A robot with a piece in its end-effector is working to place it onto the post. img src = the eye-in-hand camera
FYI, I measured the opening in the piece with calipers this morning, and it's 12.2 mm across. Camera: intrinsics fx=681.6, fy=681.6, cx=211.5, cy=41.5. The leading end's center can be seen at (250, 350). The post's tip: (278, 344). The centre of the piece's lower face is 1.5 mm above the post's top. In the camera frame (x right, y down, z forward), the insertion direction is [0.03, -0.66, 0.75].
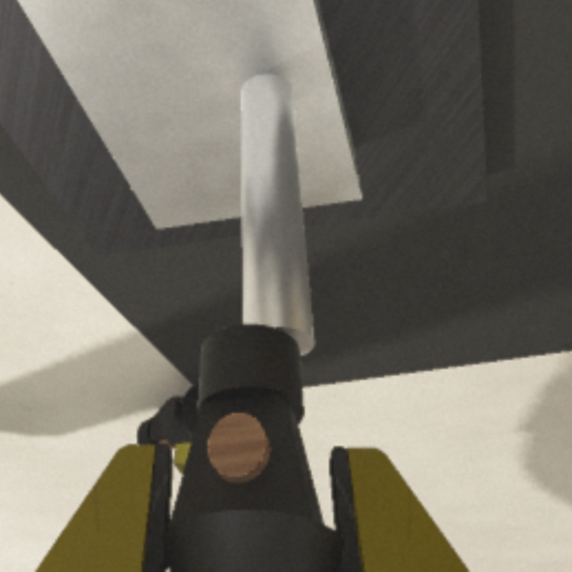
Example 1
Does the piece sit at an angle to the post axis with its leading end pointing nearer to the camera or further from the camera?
further
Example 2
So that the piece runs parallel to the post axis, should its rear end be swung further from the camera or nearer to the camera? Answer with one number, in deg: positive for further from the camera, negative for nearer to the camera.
5
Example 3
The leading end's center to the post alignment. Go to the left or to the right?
right
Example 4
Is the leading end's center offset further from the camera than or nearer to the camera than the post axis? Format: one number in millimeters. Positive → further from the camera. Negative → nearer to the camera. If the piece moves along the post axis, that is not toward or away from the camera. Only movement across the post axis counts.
-1.1
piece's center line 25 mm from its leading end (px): (252, 537)
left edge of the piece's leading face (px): (200, 350)
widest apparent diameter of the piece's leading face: 99 px
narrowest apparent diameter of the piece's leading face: 53 px
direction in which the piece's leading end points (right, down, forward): [0.03, -0.59, 0.80]
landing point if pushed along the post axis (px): (249, 340)
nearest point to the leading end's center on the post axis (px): (279, 353)
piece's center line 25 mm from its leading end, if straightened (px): (253, 543)
